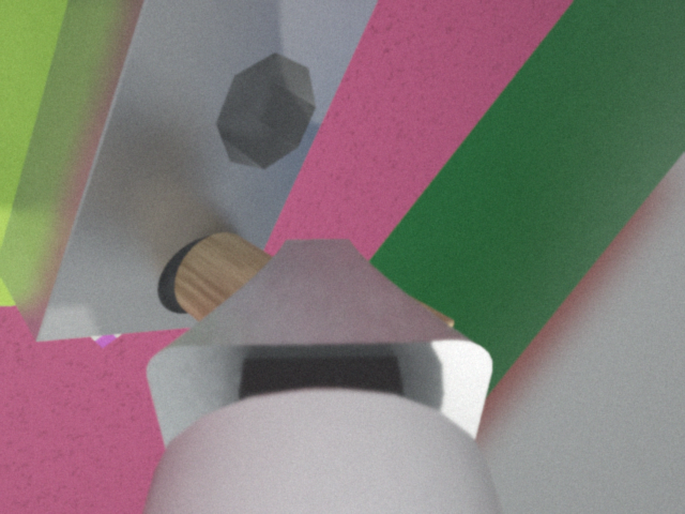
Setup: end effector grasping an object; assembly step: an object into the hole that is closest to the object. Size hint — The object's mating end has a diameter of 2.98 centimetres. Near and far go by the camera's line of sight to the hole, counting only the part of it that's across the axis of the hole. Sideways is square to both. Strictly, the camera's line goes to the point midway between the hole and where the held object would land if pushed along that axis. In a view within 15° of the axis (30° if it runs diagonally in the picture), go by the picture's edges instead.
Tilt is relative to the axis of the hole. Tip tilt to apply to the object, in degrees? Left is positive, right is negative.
-7.0°
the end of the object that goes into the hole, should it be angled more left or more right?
right
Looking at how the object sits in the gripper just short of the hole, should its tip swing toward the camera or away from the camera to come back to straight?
Its tip should swing 5.7° toward the camera.
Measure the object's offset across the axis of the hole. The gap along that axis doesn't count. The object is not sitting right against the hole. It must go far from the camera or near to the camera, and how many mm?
Near to the camera, by 1.5 mm.
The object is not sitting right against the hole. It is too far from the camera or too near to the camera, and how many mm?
Too far from the camera, by 1.5 mm.
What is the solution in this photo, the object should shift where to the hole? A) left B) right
A
